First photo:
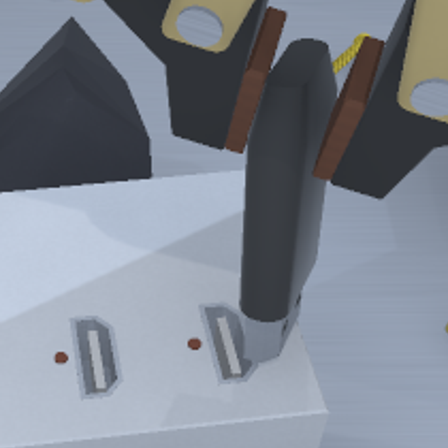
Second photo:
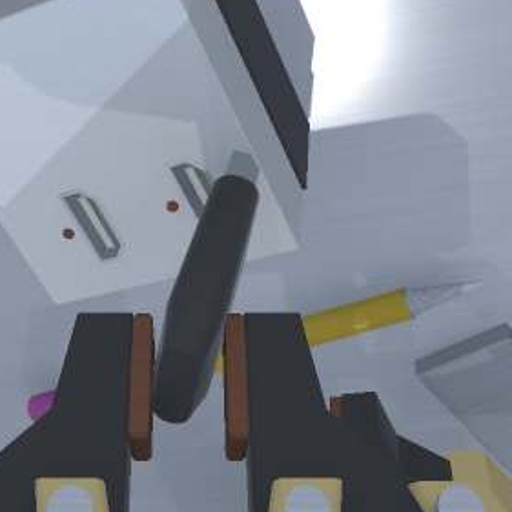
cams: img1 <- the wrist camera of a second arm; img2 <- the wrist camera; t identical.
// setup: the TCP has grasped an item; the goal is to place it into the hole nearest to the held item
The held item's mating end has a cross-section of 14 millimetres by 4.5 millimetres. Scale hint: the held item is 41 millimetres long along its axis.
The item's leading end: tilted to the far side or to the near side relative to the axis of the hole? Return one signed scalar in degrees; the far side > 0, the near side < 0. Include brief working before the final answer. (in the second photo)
If it were straight, the item would be seen about 38° from end-on
It's seen about 35° from end-on
Its tail end leans 38 - 35 = 3° to the near side, so its leading end points to the far side
=> 3

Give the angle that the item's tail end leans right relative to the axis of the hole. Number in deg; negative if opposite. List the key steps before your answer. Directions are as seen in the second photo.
Leading end at (239, 190)
30 mm back along its center line: (196, 323)
If it were straight, that would be at (216, 338)
The difference has a component of 22.4 px left
At about 8.08 px/mm, that's 22.4 / 8.08 = 2.8 mm
Its tail end leans asin(2.8 / 30) = 5° that way, so its leading end points right
=> -5

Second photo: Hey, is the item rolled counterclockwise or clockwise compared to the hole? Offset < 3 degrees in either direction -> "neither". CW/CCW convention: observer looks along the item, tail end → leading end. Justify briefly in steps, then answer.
Across its leading end, its midline runs from (225, 186) to (253, 193)
Matched to the hole, that would run from (226, 193) to (253, 186)
So it's rolled about 32° clockwise
=> clockwise

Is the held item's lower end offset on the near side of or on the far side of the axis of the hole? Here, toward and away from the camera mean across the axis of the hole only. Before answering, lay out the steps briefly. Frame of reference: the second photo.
The second photo: leading end at (239, 190), hole at (201, 198)
The first photo: leading end at (274, 332), hole at (229, 341)
Let g be the gap along the axis, d the offset away from the second photo's camera, and s the offset to the right in the second photo
s ≈ 5.6 mm
In the second photo it looks -2.5 mm out along the axis: 0.63 g + 0.77 d - 0.03 s = -2.5
In the first photo it looks 2.1 mm out along the axis: 0.68 g - 0.71 d - 0.18 s = 2.1
Solving: g = 0.8 mm, d = -3.7 mm
=> near side
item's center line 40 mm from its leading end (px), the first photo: (297, 66)
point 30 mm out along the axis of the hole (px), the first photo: (253, 170)
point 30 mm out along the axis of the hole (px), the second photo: (169, 344)
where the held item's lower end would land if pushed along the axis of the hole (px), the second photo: (240, 187)
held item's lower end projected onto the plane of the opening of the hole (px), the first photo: (273, 335)

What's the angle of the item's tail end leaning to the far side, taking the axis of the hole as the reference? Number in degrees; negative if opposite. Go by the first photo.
4

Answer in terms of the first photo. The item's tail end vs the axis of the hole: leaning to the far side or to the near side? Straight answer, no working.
far side
